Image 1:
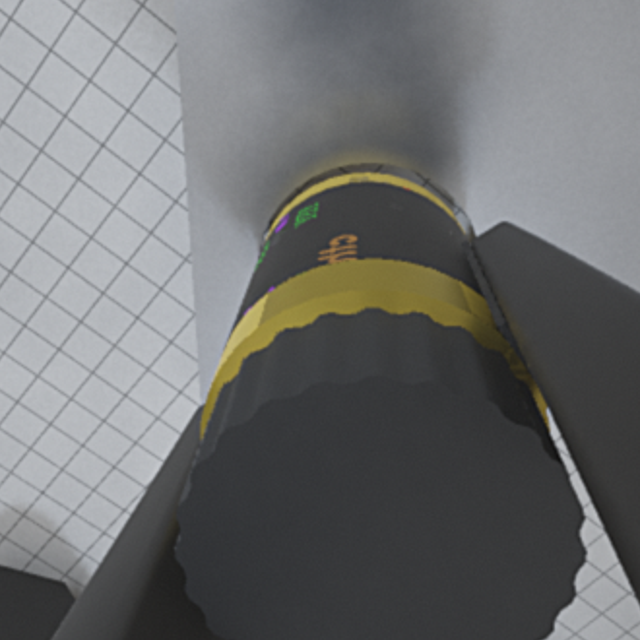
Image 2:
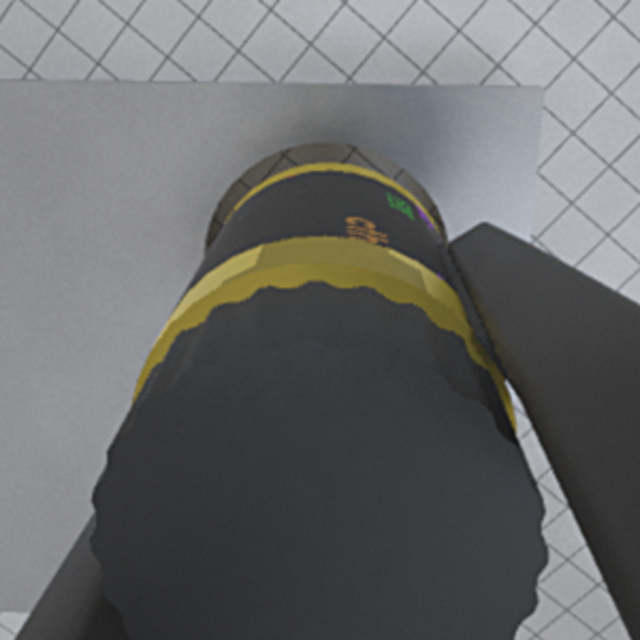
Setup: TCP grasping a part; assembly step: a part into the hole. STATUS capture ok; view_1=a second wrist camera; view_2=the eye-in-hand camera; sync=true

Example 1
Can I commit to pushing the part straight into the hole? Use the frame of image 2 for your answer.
Yes. It's lined up and straight, so push it straight in.
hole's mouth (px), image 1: (368, 271)
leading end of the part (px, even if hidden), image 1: (365, 271)
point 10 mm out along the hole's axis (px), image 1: (370, 295)
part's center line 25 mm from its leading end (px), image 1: (368, 340)
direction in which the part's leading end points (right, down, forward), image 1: [0.04, -0.31, 0.95]
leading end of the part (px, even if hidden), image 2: (329, 273)
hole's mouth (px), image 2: (325, 264)
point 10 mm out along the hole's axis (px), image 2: (324, 286)
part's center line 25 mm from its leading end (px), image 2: (325, 340)
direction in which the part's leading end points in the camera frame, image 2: [0.07, -0.26, 0.96]
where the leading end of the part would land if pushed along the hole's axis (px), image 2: (329, 269)
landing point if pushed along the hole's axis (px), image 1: (365, 267)
